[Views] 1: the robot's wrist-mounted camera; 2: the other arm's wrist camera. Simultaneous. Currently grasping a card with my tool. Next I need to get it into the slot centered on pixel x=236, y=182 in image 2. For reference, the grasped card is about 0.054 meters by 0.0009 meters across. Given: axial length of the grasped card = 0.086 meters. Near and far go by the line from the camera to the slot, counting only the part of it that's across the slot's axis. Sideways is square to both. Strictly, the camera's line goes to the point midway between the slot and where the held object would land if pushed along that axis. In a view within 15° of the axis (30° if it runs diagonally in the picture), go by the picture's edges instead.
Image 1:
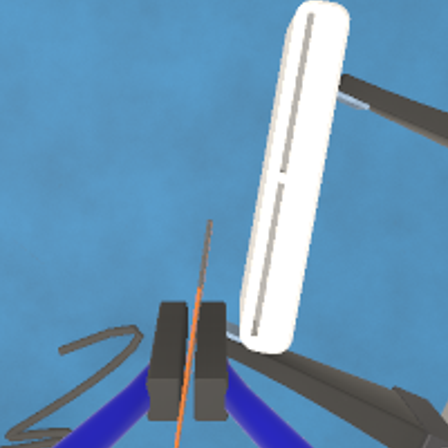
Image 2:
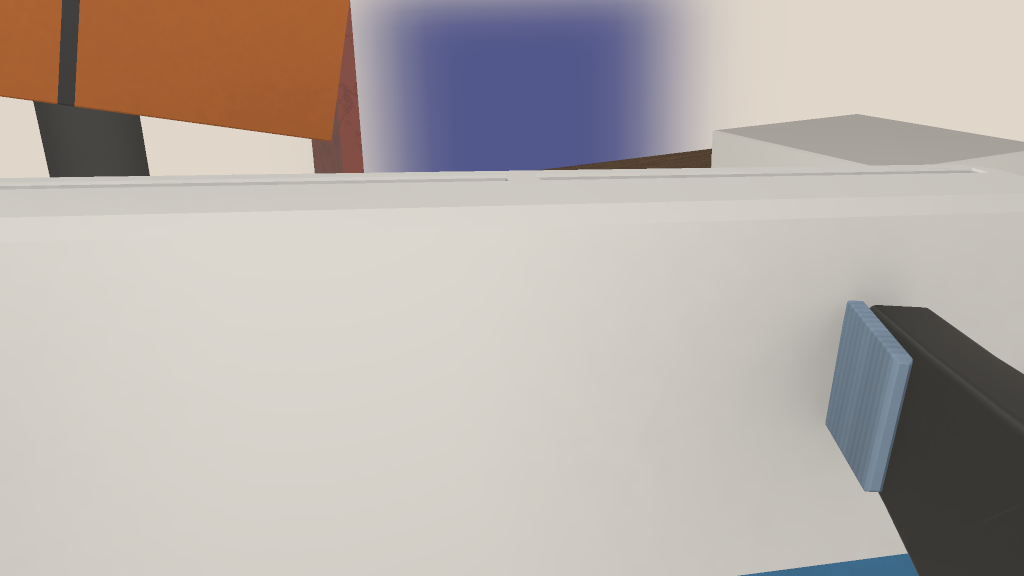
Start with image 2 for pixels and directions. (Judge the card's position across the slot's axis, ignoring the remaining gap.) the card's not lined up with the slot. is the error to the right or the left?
to the left
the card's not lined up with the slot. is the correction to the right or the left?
to the right
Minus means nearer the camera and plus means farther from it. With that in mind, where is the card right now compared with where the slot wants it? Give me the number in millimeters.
+23 mm
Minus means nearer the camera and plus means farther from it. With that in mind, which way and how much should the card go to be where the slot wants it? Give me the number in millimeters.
-23 mm
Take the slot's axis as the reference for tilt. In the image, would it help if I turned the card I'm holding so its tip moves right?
Yes
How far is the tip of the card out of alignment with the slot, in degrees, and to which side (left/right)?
8.5 degrees, left
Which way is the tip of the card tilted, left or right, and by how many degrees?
Left, 8.5 degrees
